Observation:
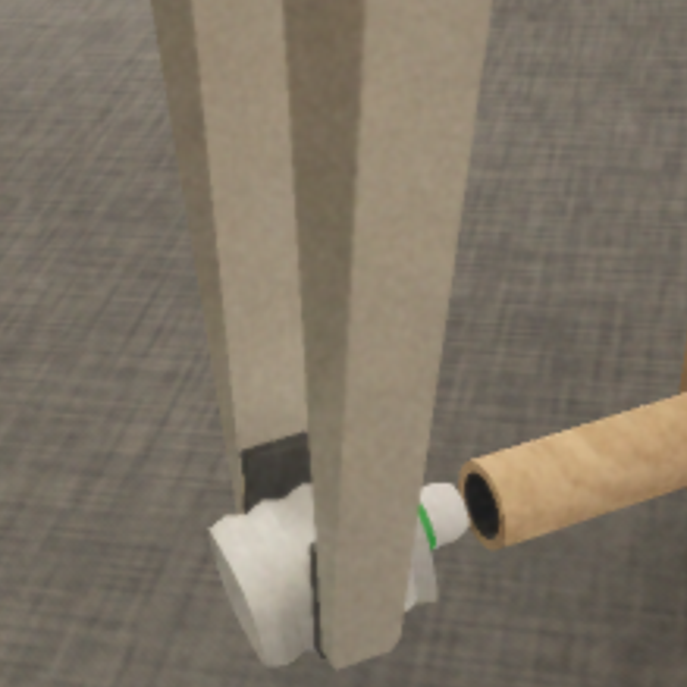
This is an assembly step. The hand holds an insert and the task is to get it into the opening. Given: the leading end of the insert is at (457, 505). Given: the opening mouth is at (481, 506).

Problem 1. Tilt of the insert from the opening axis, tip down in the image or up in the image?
Up

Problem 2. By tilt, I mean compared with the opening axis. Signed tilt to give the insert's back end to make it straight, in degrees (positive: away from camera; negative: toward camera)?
-8°

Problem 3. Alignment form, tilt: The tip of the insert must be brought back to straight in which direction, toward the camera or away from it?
The tip must be brought back 8° away from the camera.
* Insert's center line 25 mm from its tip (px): (265, 587)
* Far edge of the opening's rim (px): (468, 510)
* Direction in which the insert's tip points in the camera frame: [0.92, -0.39, 0.11]
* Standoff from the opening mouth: 3.4 mm
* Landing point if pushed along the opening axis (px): (482, 497)
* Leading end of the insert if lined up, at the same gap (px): (456, 514)
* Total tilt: 9°
